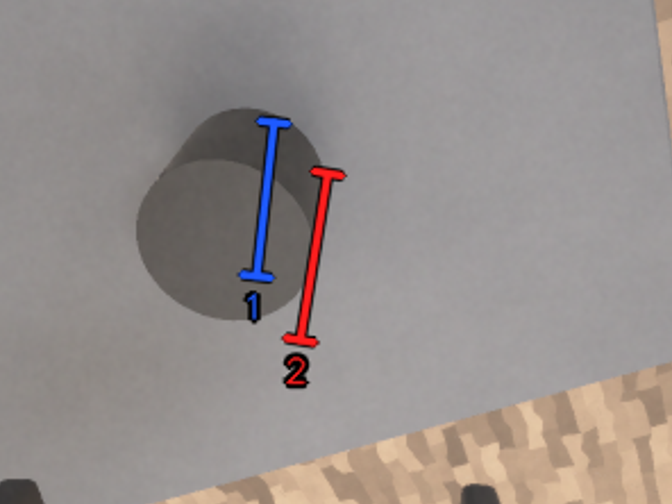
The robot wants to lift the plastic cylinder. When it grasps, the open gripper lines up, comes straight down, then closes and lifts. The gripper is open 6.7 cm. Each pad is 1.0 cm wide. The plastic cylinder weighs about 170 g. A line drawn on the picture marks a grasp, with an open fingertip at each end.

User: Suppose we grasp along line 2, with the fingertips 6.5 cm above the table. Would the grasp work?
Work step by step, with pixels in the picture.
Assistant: Open fingertips: (300, 340) and (327, 173)
Way in: clear.
Between the pads: nothing. They close 0.2 cm short of it.
Answer: No.
